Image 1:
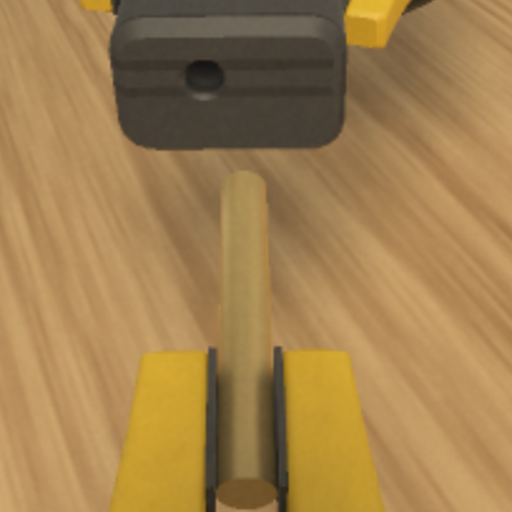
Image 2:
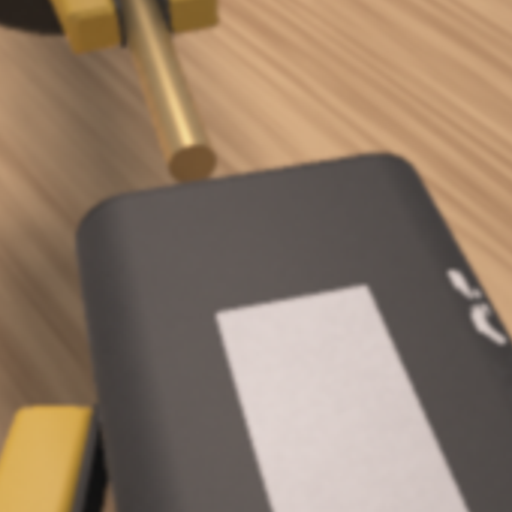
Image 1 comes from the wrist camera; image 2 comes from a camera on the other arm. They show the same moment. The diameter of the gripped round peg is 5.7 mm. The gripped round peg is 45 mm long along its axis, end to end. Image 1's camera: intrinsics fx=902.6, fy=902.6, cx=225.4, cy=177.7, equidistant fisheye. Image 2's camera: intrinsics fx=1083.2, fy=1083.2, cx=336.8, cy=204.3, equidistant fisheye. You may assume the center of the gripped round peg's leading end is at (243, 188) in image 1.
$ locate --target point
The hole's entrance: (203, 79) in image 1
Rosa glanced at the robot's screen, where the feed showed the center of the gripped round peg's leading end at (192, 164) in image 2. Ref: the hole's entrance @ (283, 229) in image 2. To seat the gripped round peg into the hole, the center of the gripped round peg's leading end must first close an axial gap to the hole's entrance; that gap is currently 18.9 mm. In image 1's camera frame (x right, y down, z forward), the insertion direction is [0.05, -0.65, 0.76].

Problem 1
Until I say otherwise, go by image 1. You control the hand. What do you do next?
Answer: Swing the gripped round peg's tail end 2 degrees left and 3 degrees away from the camera, pivoting on its tip. Move the gripped round peg 7 mm left and 3 mm toward the camera. Then slide it straight in.
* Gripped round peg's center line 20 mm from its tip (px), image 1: (244, 300)
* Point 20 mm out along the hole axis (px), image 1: (192, 170)
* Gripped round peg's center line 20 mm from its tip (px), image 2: (160, 72)
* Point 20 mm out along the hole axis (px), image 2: (242, 121)
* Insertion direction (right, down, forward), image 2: [0.27, 0.59, -0.76]
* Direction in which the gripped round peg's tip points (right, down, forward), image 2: [0.31, 0.62, -0.72]
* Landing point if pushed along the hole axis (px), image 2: (223, 270)
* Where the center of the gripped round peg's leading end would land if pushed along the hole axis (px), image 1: (248, 102)
